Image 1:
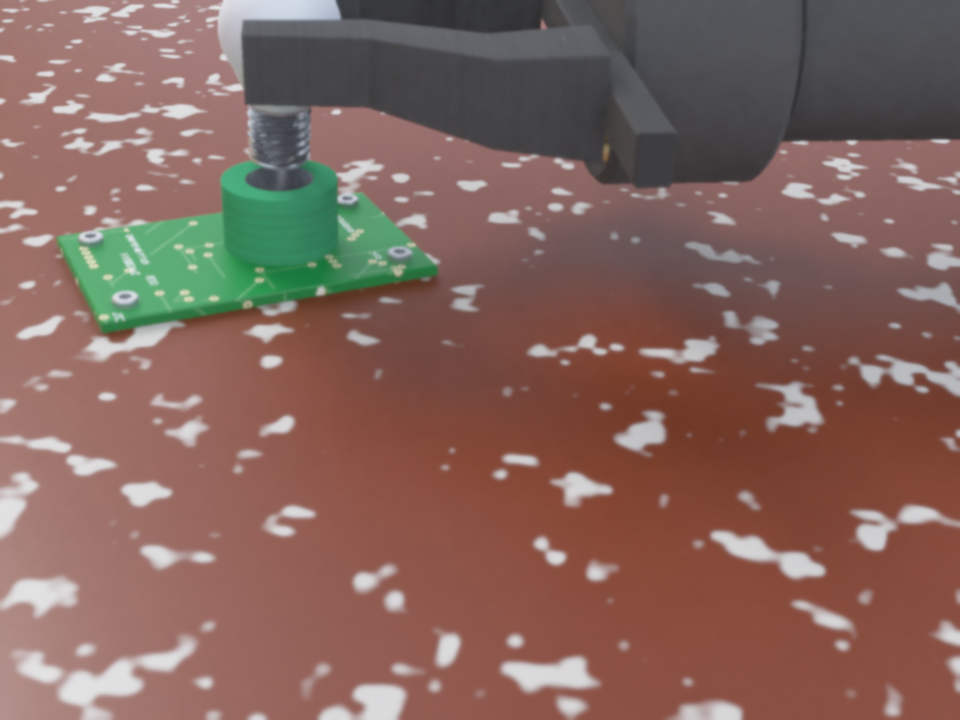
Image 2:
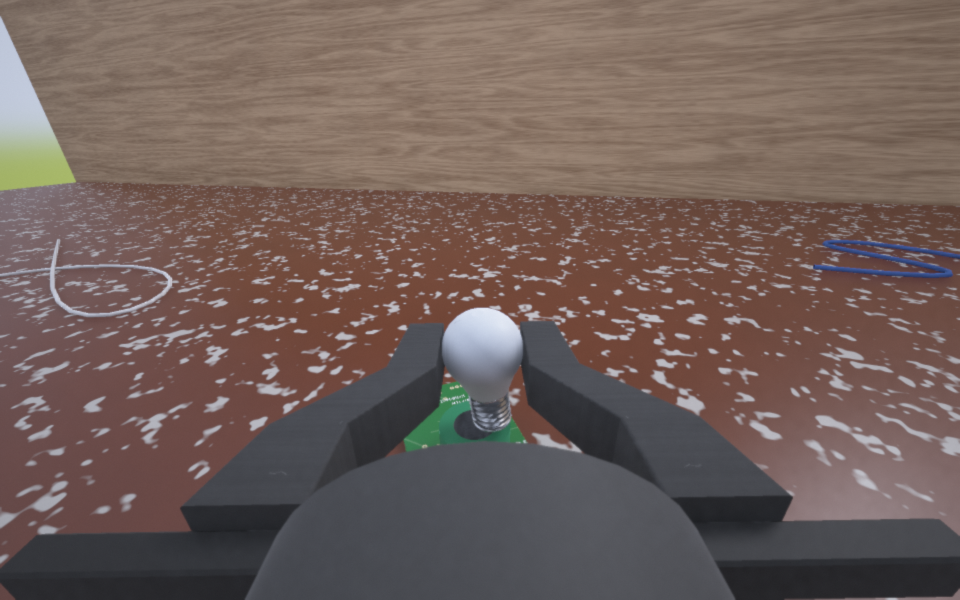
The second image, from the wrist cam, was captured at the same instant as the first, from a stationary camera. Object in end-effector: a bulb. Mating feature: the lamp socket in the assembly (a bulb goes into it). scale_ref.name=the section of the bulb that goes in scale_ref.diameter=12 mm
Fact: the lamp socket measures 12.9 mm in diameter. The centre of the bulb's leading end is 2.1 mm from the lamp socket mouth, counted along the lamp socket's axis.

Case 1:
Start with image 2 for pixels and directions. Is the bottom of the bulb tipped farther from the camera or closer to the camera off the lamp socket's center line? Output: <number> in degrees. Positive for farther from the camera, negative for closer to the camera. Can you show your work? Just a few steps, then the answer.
Bottom at (492, 418)
30 mm back along its center line: (480, 335)
If it were straight, that would be at (491, 332)
The difference has a component of 2.2 px closer to the camera
At about 1.88 px/mm, that's 2.2 / 1.88 = 1.2 mm
Its top leans asin(1.2 / 30) = 2° that way, so its bottom points farther from the camera
So: 2

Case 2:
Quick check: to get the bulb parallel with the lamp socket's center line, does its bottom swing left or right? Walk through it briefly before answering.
Bottom at (492, 418)
30 mm back along its center line: (480, 335)
If it were straight, that would be at (491, 332)
The difference has a component of 11.1 px left
At about 3.73 px/mm, that's 11.1 / 3.73 = 3.0 mm
Its top leans asin(3.0 / 30) = 6° that way, so its bottom points right
So: left

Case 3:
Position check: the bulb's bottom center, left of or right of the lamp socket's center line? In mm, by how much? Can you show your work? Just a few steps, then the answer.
Bottom at (492, 418), lamp socket at (474, 423)
Gap along the axis ≈ 2.1 mm
Pushed straight in, it lands at (492, 423)
Its miss has a component of 17.6 px right
Scale that way ≈ 3.27 px/mm
Offset = 17.6 / 3.27 = 5.4 mm
So: right, 5.4 mm

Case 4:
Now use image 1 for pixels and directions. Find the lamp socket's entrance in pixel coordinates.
(279, 178)

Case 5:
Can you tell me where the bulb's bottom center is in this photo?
(279, 157)

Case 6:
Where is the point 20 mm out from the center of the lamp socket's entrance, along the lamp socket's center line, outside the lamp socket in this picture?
(275, 75)

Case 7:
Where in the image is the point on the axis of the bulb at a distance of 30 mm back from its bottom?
(280, 6)

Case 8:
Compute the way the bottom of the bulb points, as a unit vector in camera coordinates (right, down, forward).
[-0.09, 0.82, 0.56]

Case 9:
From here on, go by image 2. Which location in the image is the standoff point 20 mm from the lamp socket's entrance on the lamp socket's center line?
(472, 369)

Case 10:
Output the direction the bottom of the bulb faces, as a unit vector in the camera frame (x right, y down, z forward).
[0.12, 0.88, 0.45]

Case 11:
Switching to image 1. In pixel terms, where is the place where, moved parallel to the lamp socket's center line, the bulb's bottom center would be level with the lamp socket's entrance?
(279, 167)

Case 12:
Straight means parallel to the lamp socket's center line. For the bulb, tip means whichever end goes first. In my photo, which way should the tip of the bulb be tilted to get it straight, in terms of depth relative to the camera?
Toward the camera

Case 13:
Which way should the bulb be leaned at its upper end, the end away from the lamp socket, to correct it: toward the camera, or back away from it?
Back away from it
